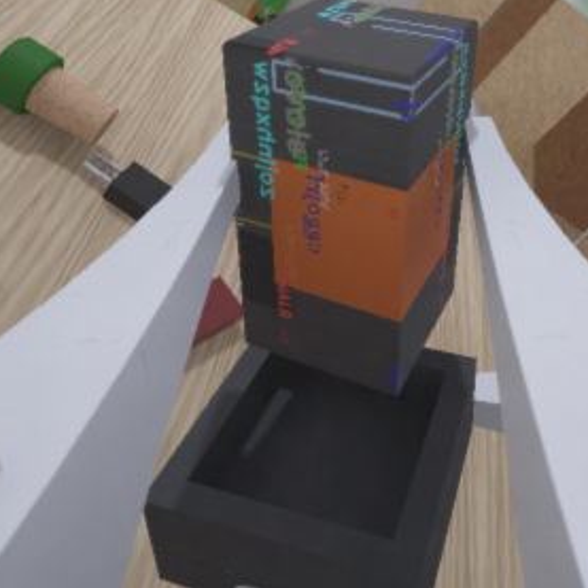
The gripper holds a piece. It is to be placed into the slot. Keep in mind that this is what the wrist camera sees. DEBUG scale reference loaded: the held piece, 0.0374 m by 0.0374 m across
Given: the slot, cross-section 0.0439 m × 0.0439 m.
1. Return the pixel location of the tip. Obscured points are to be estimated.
(355, 317)

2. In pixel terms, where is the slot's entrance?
(328, 421)

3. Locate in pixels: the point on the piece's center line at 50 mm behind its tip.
(358, 132)

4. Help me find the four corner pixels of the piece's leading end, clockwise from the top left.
(325, 257), (449, 294), (394, 395), (249, 343)

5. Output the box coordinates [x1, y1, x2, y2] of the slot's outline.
[186, 334, 446, 540]

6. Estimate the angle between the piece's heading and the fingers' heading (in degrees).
91°

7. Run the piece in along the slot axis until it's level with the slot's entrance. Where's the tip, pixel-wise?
(356, 355)

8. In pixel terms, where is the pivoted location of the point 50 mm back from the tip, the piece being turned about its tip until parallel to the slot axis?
(349, 131)

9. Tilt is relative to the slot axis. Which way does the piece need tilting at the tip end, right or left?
Right

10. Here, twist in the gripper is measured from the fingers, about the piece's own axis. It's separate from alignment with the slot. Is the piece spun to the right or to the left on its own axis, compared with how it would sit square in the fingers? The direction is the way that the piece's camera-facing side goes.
Left

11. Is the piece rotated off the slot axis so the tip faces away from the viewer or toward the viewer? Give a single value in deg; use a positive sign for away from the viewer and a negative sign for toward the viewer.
+1

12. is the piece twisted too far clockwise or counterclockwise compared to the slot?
clockwise

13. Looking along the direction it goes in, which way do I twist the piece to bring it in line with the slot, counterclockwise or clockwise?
Twist it 6° counterclockwise.

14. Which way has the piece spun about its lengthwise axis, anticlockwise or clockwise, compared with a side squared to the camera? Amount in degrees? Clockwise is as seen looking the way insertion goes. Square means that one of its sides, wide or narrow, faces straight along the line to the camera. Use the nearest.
Clockwise, 25°

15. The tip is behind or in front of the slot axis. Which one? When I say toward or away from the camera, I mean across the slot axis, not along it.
Behind

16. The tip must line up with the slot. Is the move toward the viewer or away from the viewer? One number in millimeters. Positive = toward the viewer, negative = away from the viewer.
+19.4
